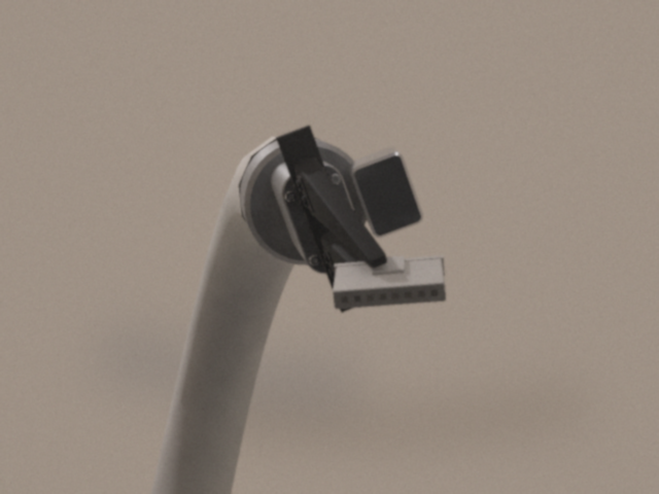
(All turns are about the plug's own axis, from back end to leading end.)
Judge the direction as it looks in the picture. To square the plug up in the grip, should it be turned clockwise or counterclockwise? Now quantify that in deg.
Counterclockwise, 13 degrees
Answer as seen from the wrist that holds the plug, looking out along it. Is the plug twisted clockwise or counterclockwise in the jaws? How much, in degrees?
Counterclockwise, 13 degrees
